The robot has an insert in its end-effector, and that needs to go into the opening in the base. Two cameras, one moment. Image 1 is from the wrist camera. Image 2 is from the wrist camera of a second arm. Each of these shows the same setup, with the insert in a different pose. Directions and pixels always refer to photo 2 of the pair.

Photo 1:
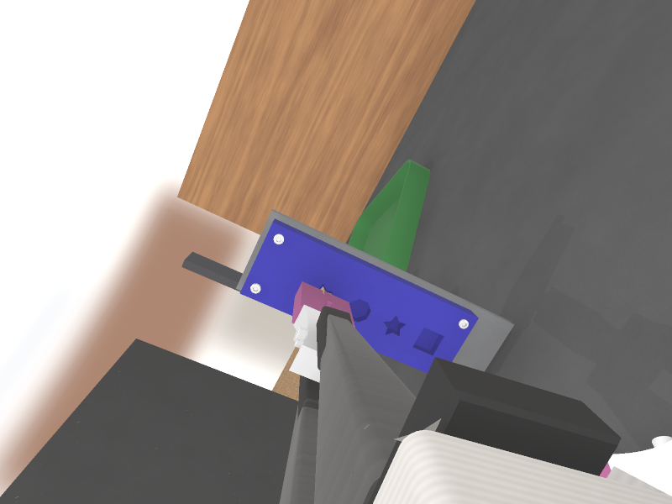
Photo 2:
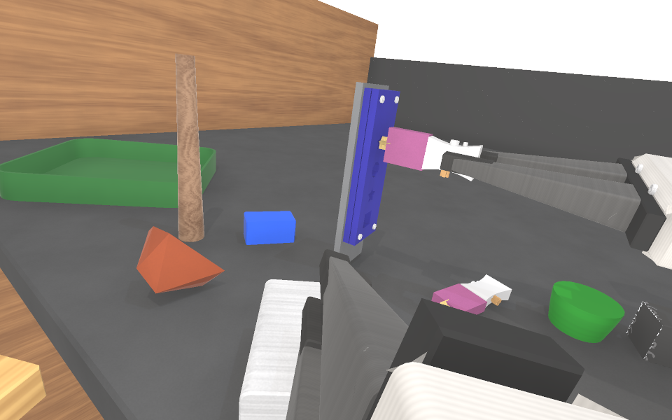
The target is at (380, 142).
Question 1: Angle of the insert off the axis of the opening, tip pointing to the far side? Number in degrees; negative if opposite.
0

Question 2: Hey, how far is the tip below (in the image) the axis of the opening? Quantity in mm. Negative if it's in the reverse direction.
0.0

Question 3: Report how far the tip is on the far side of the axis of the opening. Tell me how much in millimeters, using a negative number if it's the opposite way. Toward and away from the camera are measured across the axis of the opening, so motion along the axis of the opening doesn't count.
0.0

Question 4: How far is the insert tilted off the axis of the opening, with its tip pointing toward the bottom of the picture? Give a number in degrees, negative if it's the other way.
0

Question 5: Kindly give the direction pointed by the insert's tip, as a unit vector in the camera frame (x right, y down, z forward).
[-0.85, -0.28, 0.44]

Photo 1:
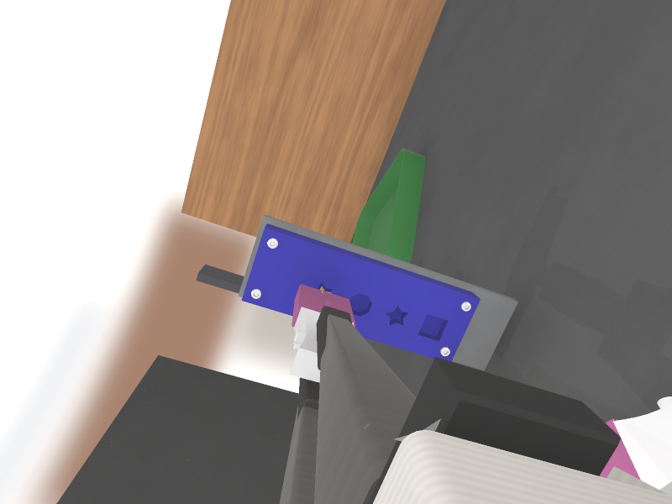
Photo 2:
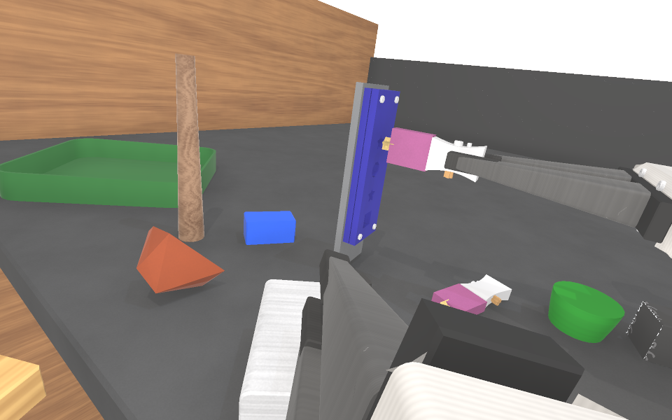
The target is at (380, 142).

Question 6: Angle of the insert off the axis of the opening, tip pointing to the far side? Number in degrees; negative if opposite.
0

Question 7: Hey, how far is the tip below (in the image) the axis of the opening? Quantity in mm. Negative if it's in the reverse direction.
0.0

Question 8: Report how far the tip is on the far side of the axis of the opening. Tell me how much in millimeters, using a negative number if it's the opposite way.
0.0

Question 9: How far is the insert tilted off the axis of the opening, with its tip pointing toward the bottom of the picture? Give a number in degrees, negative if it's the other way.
0

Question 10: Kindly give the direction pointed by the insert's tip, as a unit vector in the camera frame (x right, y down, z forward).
[-0.85, -0.28, 0.44]

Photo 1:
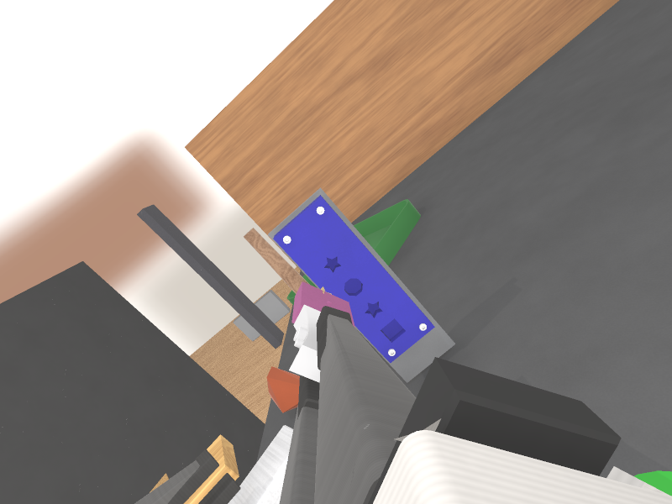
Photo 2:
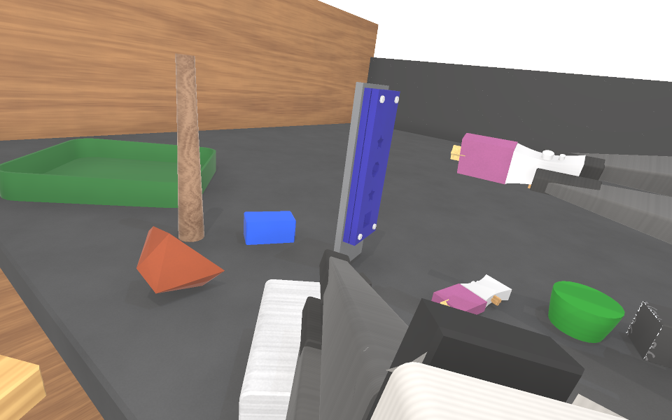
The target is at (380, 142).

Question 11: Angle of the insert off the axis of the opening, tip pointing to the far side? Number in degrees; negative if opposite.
2

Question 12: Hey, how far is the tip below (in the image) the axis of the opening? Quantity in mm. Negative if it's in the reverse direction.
-3.7

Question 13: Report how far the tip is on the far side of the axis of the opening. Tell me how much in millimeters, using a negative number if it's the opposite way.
-8.0

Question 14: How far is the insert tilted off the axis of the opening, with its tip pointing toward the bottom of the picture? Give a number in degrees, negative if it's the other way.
0

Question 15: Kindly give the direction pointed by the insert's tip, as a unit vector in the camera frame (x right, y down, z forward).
[-0.84, -0.28, 0.47]

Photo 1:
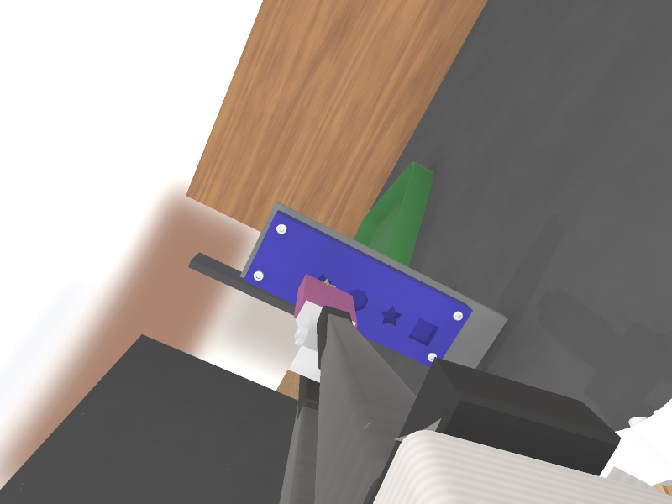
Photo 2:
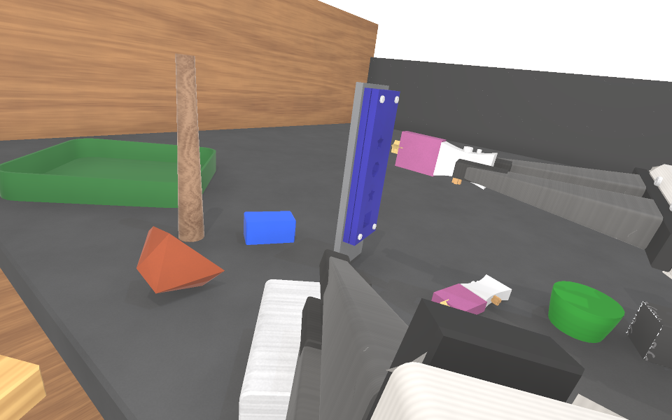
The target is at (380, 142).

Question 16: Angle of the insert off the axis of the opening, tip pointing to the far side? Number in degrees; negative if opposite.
4

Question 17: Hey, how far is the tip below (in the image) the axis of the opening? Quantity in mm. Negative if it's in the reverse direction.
0.7

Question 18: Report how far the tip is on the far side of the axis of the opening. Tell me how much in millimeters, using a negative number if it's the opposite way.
2.1

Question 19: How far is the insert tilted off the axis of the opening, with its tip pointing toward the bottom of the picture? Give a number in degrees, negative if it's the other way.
-2

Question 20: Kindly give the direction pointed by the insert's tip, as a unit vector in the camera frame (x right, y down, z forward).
[-0.81, -0.32, 0.49]
